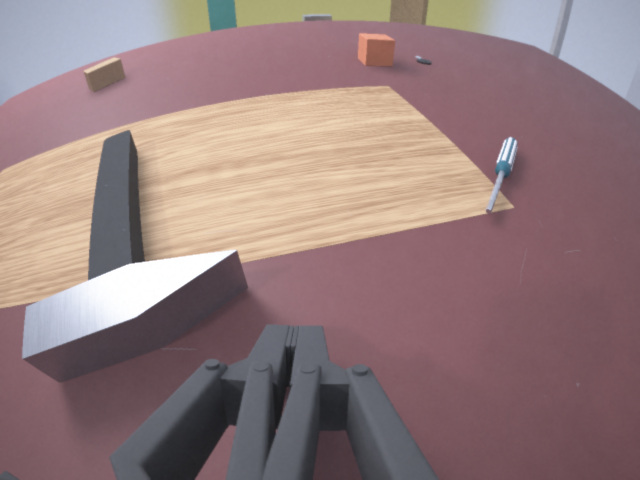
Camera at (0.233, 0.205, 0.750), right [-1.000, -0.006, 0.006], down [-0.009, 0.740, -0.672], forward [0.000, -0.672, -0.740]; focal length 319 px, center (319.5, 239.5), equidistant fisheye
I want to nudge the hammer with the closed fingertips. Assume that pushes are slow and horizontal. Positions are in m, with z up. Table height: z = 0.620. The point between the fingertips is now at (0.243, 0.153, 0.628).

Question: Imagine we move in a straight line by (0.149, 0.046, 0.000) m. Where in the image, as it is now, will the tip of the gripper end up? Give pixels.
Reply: (10, 388)

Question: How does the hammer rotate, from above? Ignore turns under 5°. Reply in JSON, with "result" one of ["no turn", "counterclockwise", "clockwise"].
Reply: {"result": "no turn"}

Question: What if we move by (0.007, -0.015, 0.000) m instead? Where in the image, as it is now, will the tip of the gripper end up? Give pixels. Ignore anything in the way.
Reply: (281, 313)
